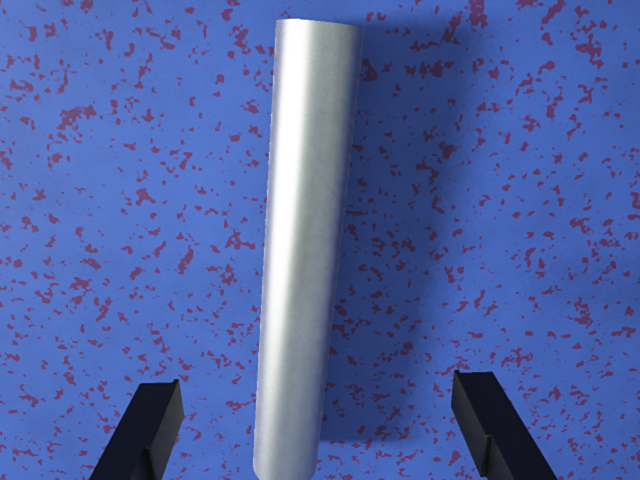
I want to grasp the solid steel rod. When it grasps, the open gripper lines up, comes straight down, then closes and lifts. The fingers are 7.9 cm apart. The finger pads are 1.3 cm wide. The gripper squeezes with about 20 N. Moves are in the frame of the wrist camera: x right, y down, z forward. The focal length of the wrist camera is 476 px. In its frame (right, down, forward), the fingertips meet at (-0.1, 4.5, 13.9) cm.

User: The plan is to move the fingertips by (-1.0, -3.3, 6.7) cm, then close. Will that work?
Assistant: Yes
